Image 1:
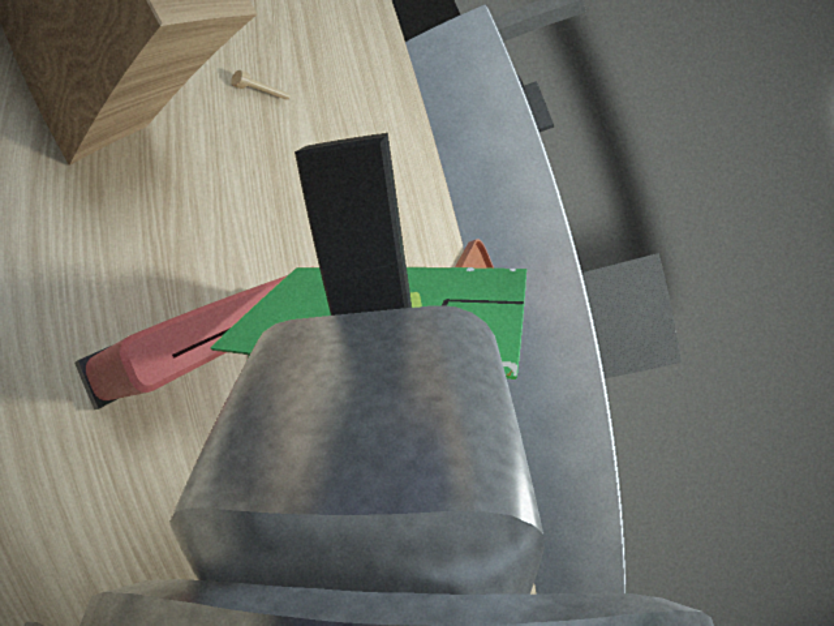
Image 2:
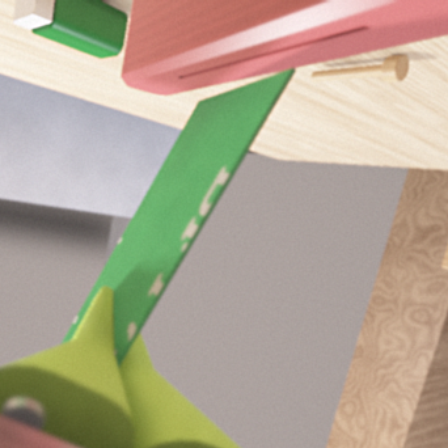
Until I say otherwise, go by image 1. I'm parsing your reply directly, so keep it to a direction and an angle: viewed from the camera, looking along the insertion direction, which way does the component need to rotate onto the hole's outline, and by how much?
clockwise 14°
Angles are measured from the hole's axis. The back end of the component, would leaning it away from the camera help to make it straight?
No
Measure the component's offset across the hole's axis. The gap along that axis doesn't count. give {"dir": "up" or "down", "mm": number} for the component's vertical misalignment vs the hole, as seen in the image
{"dir": "up", "mm": 4.9}
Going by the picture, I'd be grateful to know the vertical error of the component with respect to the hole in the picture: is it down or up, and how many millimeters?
Up, 4.9 mm
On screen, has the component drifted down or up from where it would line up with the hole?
Up
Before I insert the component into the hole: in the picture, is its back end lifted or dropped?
Dropped
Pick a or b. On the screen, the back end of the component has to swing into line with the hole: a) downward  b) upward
b
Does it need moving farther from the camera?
No.
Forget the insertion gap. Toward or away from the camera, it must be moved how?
Toward the camera
